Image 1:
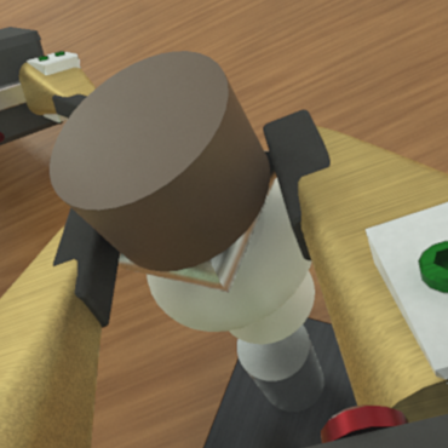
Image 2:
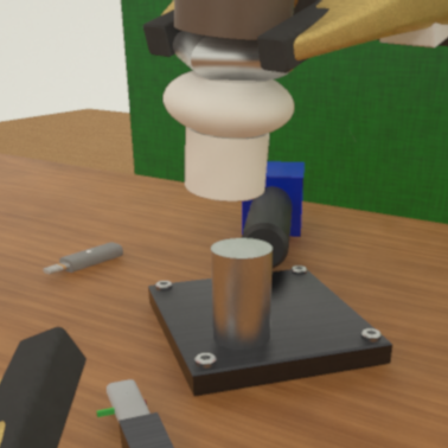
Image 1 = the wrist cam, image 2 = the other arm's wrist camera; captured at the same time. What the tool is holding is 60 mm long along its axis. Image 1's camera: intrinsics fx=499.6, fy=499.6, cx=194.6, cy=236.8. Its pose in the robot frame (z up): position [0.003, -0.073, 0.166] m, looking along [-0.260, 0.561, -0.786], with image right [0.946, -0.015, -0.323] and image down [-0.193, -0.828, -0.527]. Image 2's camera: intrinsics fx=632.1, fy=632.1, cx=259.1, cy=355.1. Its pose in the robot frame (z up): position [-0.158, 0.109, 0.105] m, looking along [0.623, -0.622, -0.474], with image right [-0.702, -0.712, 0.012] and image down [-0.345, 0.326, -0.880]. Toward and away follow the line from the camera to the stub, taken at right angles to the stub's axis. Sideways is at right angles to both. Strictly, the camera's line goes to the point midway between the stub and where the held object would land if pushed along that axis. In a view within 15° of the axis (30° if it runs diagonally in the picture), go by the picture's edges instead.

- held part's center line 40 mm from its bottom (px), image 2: (232,40)
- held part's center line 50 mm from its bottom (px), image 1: (166,167)
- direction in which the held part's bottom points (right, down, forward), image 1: [0.43, 0.51, 0.74]
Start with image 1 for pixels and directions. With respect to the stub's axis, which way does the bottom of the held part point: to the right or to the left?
right
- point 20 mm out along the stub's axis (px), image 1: (255,314)
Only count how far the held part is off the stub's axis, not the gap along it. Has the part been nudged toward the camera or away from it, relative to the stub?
Away from it
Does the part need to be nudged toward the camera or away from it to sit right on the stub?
Toward it
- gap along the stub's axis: 19 mm
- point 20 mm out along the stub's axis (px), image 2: (241,183)
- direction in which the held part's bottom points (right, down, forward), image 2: [-0.08, 0.83, 0.55]
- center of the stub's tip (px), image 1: (272,344)
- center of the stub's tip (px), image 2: (241,247)
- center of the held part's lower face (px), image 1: (265,297)
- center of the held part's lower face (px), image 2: (224,187)
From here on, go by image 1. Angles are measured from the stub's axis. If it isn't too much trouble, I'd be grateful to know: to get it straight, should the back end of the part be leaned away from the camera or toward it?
Toward
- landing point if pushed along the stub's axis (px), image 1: (280,328)
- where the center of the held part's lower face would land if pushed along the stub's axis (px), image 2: (225,248)
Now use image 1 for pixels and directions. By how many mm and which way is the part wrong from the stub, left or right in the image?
4 mm right
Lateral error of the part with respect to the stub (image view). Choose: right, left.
Right
